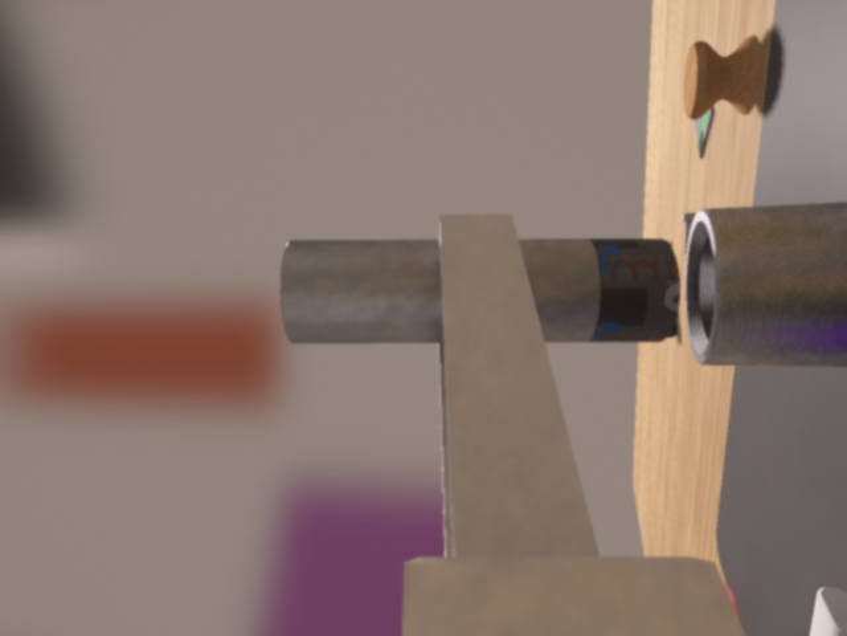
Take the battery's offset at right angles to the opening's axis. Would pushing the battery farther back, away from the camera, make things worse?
Yes

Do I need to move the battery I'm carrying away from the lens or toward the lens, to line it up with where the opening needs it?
I need to move it toward the lens.

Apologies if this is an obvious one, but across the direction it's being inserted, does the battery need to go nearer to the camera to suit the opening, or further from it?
nearer

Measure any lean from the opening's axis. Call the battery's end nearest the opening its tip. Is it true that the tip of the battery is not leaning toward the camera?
Yes

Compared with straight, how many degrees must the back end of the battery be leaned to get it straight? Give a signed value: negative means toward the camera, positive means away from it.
+13.4°
